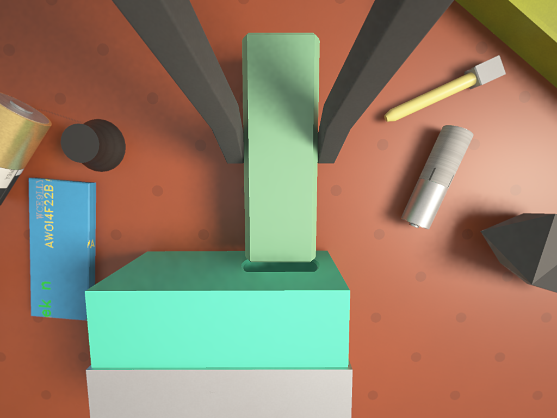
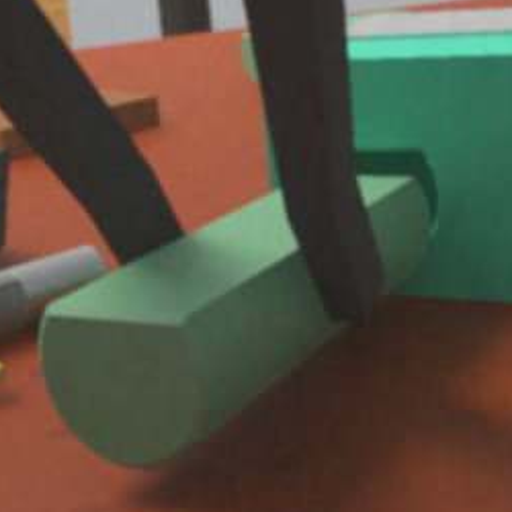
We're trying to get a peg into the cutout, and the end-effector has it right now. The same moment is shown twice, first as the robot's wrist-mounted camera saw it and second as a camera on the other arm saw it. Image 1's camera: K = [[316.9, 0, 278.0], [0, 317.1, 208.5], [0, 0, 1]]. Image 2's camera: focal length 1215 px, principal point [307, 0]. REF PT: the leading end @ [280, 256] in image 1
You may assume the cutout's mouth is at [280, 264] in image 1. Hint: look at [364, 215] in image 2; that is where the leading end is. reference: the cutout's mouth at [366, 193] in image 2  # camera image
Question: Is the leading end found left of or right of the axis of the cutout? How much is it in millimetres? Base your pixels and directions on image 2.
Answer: 0 mm
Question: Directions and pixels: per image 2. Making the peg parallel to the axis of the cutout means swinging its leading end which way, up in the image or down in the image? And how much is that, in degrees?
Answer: 1 deg up
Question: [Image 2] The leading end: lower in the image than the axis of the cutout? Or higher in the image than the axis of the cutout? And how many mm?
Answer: 5 mm lower
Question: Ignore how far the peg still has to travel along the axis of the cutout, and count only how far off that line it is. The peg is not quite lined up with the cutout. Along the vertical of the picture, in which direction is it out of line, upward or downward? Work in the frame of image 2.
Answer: Downward
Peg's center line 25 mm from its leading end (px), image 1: [280, 204]
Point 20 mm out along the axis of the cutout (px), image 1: [280, 221]
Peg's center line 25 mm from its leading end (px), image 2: [316, 246]
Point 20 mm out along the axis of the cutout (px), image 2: [329, 217]
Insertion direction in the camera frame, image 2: [0.44, -0.12, 0.89]
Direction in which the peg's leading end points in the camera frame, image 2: [0.45, -0.10, 0.89]
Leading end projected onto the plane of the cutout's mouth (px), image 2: [368, 213]
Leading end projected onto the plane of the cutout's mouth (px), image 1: [280, 261]
